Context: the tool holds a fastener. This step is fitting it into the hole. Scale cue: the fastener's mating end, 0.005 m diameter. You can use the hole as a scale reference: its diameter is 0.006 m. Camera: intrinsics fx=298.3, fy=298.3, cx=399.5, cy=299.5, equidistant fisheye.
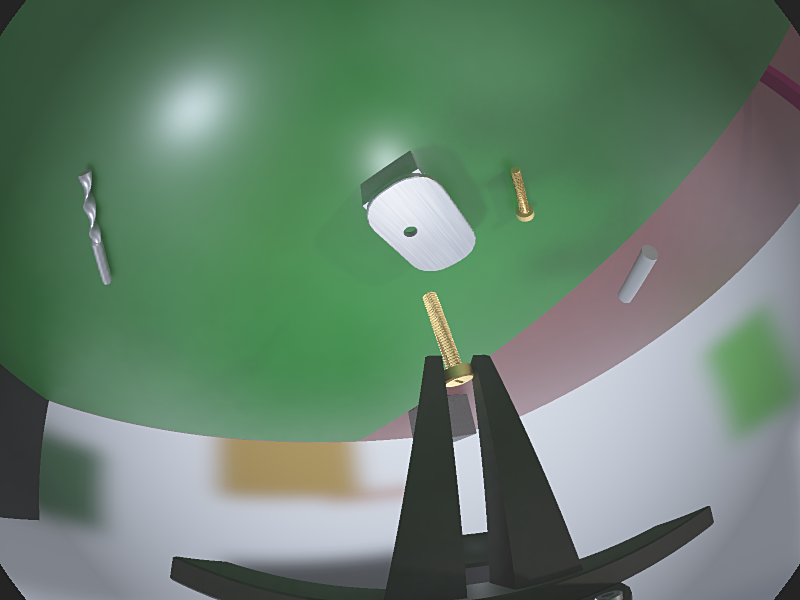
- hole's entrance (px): [410, 231]
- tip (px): [429, 295]
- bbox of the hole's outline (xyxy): [403, 226, 417, 237]
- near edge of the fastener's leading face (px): [428, 291]
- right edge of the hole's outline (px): [417, 229]
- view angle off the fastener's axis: 59°
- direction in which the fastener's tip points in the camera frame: [-0.24, -0.81, 0.53]
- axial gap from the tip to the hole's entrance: 35.0 mm
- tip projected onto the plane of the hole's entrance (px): [410, 226]
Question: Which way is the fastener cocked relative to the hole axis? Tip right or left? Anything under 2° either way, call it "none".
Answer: left
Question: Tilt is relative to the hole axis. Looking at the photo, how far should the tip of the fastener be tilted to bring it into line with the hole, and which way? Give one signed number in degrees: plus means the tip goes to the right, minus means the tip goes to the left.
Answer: 4°
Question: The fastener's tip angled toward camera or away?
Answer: toward
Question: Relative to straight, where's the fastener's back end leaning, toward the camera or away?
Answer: It's leaning away from the camera.
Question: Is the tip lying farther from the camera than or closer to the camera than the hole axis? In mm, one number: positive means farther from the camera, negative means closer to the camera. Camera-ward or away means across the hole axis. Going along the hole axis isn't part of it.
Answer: -2.7
